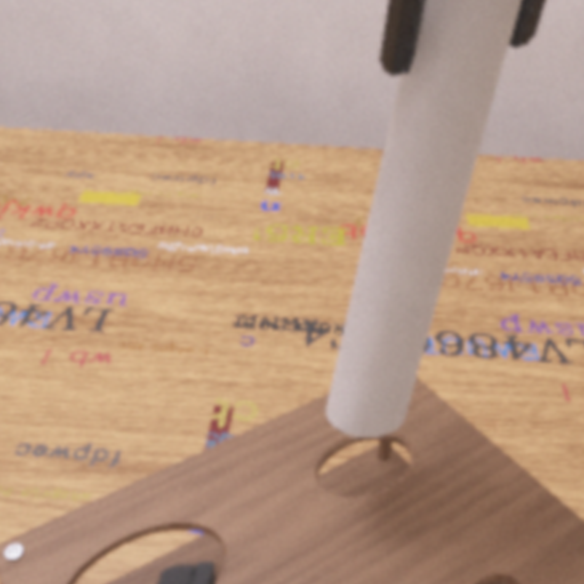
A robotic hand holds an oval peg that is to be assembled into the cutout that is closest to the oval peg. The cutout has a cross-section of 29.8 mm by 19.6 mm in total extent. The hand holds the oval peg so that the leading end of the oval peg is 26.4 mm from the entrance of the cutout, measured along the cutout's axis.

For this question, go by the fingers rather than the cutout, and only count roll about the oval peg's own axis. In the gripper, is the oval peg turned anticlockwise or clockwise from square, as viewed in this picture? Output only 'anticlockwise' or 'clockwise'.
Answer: anticlockwise
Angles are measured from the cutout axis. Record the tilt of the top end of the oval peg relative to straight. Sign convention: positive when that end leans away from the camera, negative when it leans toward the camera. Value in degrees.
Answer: 21.0°
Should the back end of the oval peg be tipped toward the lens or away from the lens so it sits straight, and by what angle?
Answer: Toward the lens, 21.0°
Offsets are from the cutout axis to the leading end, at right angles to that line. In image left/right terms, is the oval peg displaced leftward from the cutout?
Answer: Yes
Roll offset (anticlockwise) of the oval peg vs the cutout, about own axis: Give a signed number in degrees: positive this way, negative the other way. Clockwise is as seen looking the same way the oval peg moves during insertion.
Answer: 31.0
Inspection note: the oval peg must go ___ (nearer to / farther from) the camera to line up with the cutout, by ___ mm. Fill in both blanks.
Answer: Farther from, 8 mm
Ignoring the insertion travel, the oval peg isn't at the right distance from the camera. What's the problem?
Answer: It's too close to the camera.
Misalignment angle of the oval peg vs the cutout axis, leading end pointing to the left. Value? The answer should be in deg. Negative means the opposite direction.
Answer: 5.9
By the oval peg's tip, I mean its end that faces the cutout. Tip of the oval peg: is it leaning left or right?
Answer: Left.
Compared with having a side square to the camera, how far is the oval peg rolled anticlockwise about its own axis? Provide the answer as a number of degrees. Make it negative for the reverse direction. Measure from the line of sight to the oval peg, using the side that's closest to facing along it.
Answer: -12.0
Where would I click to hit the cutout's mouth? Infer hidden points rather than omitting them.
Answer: (366, 462)
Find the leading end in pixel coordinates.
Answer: (365, 415)
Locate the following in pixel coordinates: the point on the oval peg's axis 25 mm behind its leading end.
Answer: (389, 318)
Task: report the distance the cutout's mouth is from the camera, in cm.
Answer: 19.4 cm
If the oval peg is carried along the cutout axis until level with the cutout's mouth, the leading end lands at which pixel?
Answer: (356, 484)
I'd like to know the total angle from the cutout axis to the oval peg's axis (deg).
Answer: 21.8°
